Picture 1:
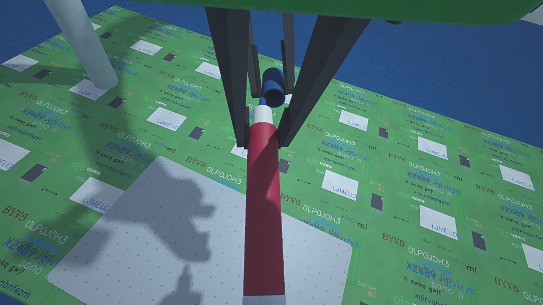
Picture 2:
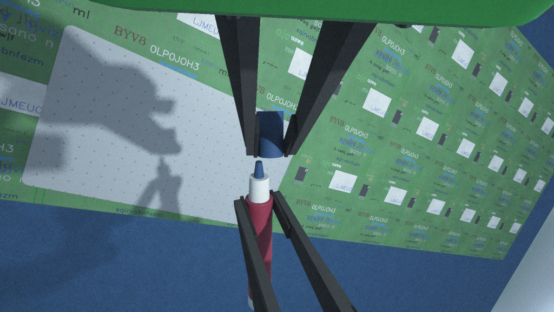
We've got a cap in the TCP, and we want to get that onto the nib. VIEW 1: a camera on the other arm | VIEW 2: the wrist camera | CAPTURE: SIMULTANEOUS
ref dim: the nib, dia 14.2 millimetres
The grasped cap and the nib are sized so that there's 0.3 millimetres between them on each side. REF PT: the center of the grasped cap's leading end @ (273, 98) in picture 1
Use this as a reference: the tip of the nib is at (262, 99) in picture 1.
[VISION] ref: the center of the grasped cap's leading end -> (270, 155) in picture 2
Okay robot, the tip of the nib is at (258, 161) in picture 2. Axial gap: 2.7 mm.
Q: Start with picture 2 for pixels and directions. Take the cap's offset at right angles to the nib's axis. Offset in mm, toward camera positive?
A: -3.4 mm
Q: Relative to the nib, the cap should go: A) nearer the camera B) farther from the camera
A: A
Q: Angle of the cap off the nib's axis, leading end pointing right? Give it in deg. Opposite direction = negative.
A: 1.3
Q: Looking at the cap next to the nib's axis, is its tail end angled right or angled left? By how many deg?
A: Left, 1.3 degrees
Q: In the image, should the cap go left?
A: Yes
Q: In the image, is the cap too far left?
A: No
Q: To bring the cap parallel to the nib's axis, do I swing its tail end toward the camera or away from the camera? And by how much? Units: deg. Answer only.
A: Toward, 11.1 degrees
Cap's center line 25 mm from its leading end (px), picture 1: (273, 79)
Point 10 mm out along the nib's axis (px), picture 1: (262, 89)
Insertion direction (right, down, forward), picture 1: [0.03, 0.86, -0.51]
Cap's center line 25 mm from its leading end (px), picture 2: (270, 116)
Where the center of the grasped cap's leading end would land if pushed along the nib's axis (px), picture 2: (270, 159)
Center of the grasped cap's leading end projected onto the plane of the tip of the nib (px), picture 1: (273, 101)
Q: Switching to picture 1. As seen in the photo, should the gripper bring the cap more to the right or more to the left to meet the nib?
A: It should bring it more to the left.
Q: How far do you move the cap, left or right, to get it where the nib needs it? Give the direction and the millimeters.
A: 8.0 mm left
